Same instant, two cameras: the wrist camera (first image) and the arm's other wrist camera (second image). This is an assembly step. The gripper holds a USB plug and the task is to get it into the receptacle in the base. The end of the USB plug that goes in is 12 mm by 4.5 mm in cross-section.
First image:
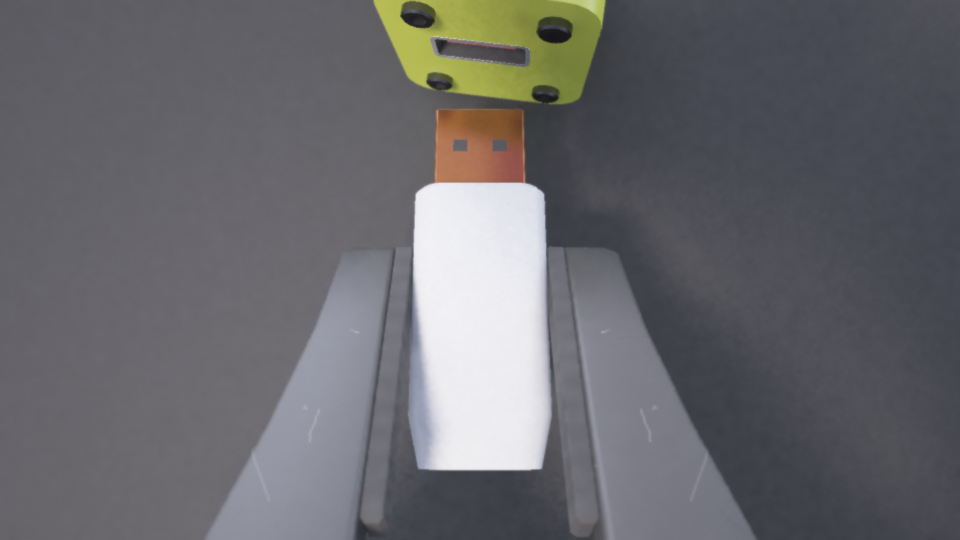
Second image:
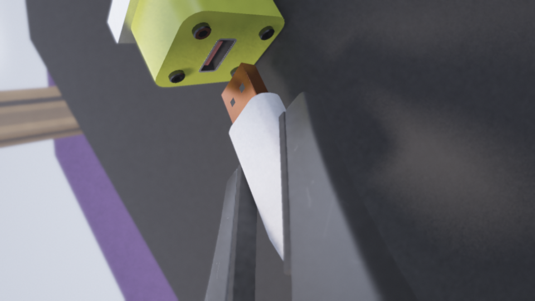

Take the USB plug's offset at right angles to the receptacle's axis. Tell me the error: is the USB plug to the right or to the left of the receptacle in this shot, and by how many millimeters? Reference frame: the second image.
To the right, 1.9 millimeters
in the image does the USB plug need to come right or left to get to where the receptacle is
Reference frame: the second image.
left
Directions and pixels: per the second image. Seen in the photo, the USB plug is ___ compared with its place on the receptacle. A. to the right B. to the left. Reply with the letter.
A
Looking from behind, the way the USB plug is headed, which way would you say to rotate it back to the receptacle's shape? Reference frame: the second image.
Counterclockwise.
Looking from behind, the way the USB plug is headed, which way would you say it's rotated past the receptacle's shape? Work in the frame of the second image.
Clockwise.
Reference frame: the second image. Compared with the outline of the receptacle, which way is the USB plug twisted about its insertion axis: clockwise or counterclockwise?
It's twisted clockwise.
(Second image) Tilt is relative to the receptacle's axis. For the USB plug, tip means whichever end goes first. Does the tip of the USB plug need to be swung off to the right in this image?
No.
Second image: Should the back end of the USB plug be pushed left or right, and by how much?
Right, 3°
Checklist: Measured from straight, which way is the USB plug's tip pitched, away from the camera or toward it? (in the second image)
The tip is pitched 15° away from the camera.
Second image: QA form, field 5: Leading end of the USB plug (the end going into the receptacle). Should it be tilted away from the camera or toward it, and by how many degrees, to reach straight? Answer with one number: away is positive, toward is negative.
-15°
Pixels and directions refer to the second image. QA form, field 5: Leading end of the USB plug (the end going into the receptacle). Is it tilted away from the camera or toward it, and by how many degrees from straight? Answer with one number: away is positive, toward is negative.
15°
